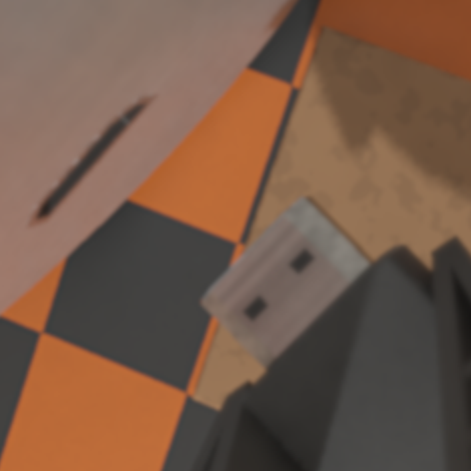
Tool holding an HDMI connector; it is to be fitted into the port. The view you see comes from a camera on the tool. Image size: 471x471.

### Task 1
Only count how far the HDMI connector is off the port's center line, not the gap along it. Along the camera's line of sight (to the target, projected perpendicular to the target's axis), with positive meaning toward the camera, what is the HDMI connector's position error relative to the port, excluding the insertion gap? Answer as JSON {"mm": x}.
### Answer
{"mm": -3}

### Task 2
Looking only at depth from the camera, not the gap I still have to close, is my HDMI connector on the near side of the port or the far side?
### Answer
It's on the far side.

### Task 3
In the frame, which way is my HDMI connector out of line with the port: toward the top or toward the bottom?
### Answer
top
